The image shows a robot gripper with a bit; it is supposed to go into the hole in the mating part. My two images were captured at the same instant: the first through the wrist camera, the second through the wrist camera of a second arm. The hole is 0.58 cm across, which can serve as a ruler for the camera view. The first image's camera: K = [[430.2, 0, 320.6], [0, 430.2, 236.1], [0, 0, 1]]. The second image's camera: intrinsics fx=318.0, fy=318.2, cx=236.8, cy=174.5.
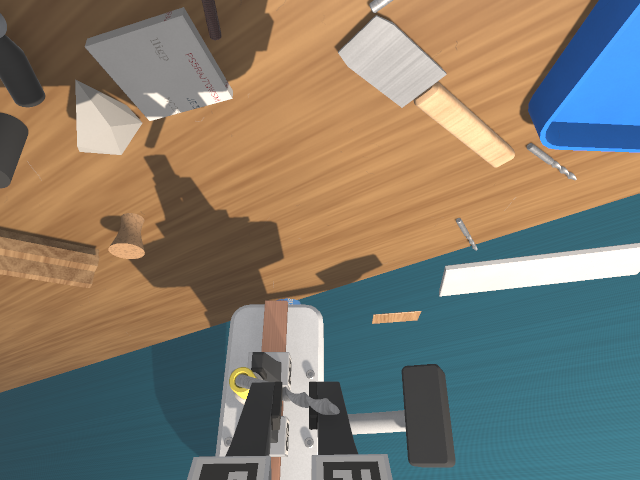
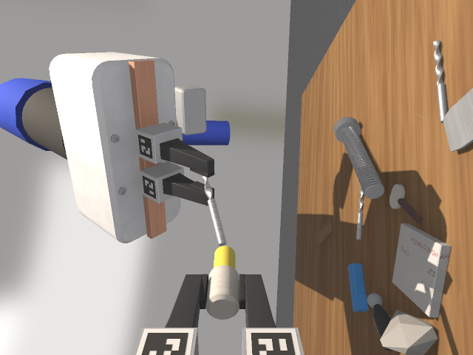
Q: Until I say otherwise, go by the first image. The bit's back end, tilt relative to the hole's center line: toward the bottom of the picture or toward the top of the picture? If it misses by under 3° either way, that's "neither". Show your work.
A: Leading end at (240, 380)
50 mm back along its center line: (321, 405)
If it were straight, that would be at (206, 343)
The difference has a component of 52.2 px toward the bottom of the picture
At about 3.87 px/mm, that's 52.2 / 3.87 = 13.5 mm
Its back end leans asin(13.5 / 50) = 16° that way, so its leading end points toward the top of the picture
=> down

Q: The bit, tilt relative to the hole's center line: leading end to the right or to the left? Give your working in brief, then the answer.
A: Leading end at (240, 380)
50 mm back along its center line: (321, 405)
If it were straight, that would be at (206, 343)
The difference has a component of 112.1 px to the right
At about 3.74 px/mm, that's 112.1 / 3.74 = 30.0 mm
Its back end leans asin(30.0 / 50) = 37° that way, so its leading end points to the left
=> left
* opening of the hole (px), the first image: (241, 379)
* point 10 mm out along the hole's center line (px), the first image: (236, 374)
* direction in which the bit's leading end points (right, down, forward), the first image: [-0.59, 0.13, 0.80]
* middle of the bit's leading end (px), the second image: (222, 244)
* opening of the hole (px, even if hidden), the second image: (224, 253)
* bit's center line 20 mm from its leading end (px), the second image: (213, 208)
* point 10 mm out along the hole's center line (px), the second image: (225, 241)
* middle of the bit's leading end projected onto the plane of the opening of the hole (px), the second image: (222, 252)
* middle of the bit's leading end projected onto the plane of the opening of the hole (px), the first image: (243, 383)

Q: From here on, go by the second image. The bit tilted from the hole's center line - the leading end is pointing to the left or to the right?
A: right

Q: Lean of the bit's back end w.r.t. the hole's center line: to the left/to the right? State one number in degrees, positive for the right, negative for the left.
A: -17
